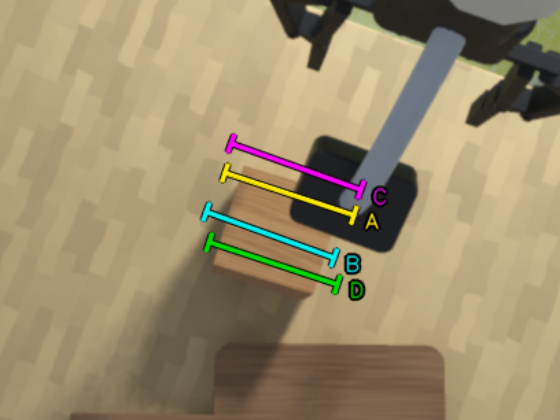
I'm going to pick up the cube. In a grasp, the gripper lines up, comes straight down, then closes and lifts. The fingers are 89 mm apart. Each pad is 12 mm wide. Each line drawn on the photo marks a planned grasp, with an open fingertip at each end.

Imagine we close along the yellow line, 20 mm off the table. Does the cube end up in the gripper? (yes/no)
yes
